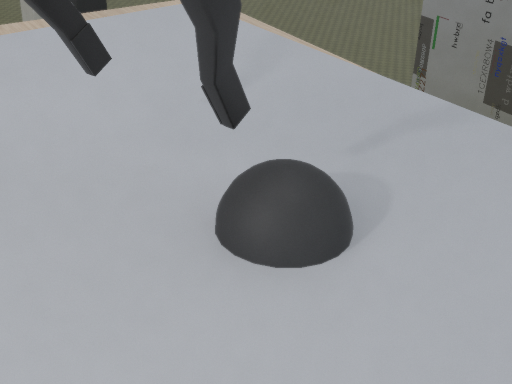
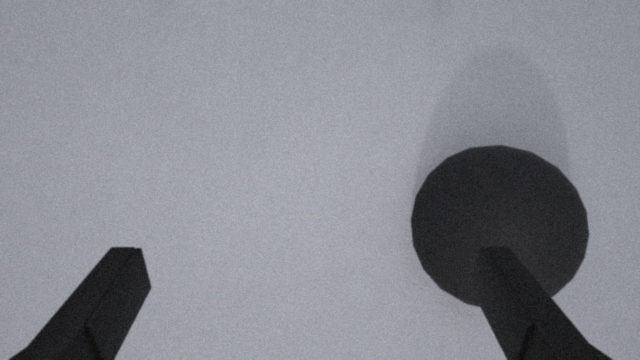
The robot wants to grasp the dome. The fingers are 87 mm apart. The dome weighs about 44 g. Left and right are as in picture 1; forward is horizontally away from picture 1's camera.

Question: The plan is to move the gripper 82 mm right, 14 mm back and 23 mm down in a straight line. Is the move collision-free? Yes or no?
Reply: Yes
